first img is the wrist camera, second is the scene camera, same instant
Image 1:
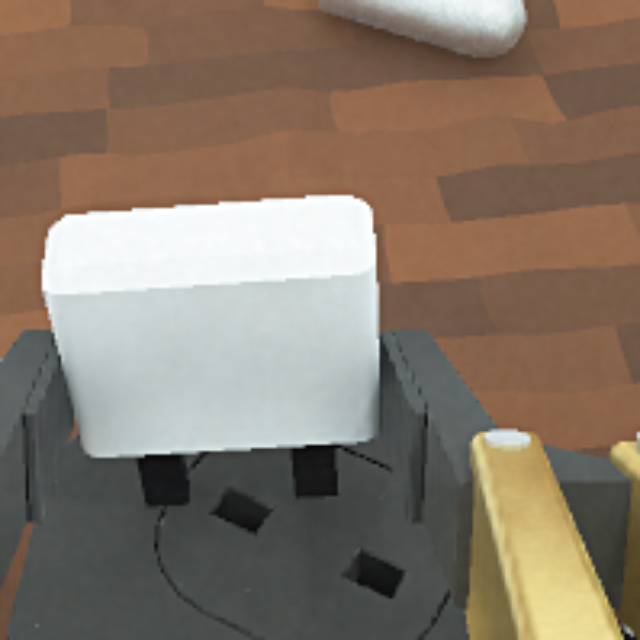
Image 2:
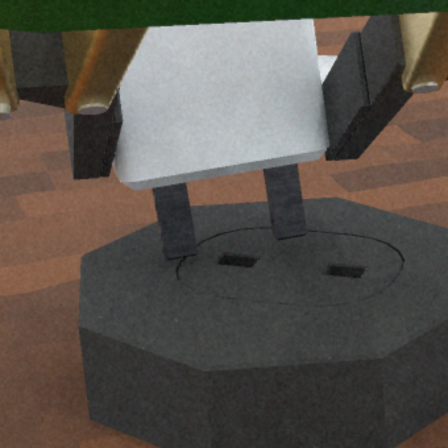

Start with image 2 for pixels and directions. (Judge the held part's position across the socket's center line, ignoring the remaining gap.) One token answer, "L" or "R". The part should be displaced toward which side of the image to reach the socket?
R

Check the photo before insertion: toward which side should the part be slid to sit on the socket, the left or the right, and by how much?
The right, 10.5 mm

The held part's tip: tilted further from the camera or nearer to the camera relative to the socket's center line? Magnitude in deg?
7° nearer

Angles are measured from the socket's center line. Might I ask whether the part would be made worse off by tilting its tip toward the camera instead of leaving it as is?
Yes

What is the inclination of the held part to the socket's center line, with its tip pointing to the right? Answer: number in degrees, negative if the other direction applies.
5

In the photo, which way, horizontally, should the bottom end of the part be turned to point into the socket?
Left

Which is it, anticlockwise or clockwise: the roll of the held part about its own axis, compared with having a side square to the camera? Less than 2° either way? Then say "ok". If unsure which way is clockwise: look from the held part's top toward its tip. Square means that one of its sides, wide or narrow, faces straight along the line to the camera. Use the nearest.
anticlockwise

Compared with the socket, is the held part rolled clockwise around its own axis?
no

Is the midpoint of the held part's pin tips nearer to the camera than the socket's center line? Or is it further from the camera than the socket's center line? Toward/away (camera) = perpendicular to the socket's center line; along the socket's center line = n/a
further

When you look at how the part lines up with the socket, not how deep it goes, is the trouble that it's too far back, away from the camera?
Yes
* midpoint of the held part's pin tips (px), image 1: [242, 493]
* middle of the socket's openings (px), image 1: [307, 541]
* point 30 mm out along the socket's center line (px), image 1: [310, 421]
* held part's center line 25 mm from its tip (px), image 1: [225, 374]
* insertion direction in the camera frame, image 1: [0.03, 0.62, 0.79]
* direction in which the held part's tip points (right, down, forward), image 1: [0.10, 0.71, 0.70]
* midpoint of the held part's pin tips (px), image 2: [236, 245]
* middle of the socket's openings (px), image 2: [290, 265]
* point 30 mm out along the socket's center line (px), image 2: [282, 118]
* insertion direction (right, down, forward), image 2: [0.00, 0.86, 0.51]
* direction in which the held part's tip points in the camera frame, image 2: [0.10, 0.90, 0.42]
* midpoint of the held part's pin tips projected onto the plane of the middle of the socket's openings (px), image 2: [236, 256]
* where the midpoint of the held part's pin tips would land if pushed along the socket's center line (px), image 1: [242, 501]

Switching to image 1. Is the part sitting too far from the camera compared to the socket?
Yes

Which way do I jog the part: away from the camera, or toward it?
toward

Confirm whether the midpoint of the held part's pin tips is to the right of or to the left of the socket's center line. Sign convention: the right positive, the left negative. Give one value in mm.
-9.5

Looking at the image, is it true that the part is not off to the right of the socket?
Yes
